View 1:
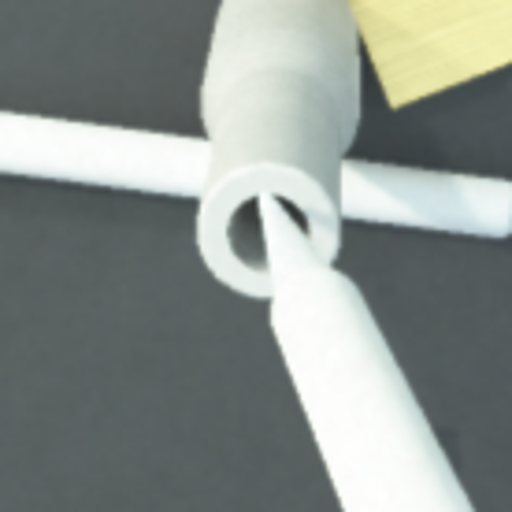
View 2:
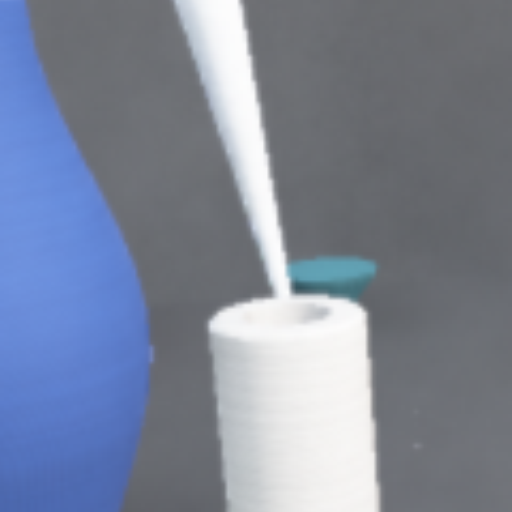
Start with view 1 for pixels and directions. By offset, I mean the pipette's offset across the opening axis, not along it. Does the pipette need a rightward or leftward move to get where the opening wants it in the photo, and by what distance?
Rightward, 1 mm

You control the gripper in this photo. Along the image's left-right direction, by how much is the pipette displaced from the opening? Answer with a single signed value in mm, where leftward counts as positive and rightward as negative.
+1 mm

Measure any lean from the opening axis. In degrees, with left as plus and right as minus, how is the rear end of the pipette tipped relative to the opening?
-9°

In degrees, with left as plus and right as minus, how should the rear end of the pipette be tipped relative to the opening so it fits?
+9°

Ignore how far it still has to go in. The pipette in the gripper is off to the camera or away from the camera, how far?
To the camera, 5 mm.

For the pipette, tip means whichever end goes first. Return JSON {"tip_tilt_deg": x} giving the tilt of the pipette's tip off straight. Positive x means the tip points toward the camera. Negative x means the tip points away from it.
{"tip_tilt_deg": -4}
